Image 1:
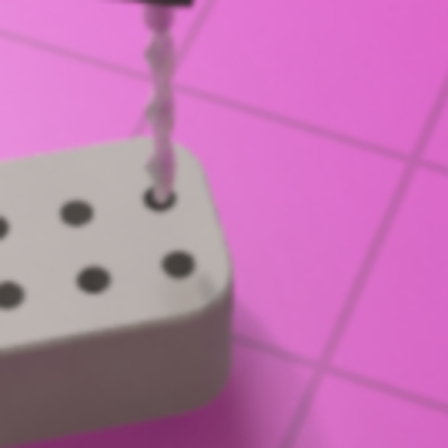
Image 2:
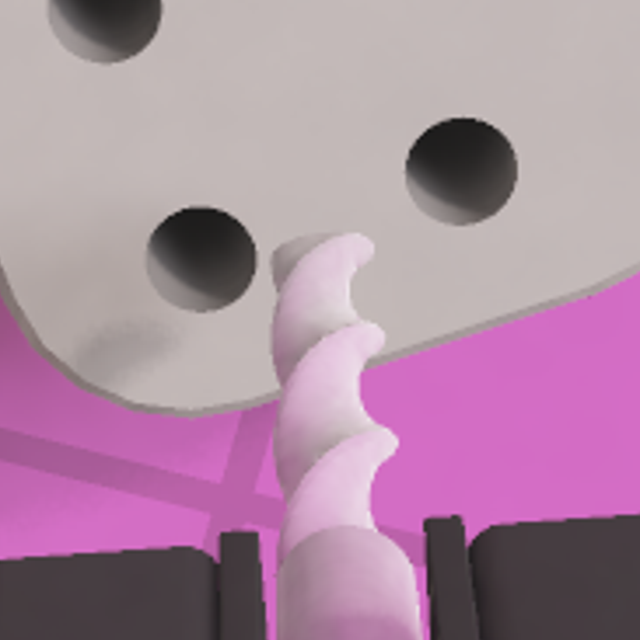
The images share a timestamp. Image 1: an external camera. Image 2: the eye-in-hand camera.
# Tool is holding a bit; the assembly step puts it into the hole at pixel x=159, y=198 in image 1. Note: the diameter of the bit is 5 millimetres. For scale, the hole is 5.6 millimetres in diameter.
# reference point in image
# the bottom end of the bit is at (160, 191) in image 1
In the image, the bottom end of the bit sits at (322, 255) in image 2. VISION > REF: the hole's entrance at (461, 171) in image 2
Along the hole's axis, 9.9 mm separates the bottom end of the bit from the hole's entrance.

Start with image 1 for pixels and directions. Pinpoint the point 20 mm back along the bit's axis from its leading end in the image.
(160, 104)

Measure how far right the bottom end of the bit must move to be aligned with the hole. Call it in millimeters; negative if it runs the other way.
-0.2

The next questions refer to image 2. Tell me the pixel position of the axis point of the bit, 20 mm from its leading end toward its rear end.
(332, 405)

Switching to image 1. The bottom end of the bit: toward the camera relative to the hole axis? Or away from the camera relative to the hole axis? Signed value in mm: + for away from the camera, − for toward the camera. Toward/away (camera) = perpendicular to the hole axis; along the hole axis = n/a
-7.1

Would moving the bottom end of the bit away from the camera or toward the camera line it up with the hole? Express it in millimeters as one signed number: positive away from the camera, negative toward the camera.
7.1

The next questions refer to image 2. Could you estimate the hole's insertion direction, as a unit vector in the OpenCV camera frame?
[0.00, -0.40, 0.92]

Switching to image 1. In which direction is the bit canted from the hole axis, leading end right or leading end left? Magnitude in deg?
1° right

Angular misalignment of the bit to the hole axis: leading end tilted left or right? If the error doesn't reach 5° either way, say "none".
none

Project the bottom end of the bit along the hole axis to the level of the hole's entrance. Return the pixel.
(160, 233)

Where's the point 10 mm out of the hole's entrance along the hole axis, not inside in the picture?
(160, 156)

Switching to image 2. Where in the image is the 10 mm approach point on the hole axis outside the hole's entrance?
(474, 234)

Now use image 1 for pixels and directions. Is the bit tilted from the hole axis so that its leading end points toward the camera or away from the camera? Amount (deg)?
0°

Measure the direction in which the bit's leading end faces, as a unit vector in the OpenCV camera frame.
[-0.01, 0.80, 0.60]

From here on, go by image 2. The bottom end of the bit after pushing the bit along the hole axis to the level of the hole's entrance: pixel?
(317, 191)

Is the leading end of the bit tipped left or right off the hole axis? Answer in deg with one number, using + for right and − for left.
0
